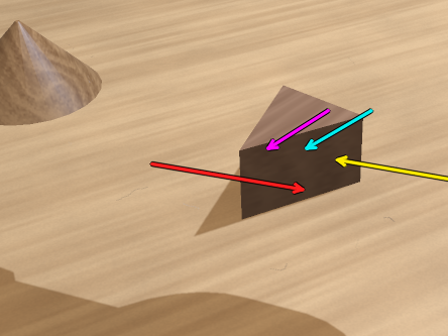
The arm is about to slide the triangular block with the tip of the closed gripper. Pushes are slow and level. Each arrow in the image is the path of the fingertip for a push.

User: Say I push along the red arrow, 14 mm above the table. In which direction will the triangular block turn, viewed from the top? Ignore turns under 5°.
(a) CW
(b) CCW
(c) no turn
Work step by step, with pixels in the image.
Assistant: The push goes from [151, 163] to [302, 189].
In the image, it goes mostly right.
The center of mass is at [296, 149].
The push's line passes below the center of mass.
Pushing right, below the center of mass, turns it counterclockwise.
Answer: b
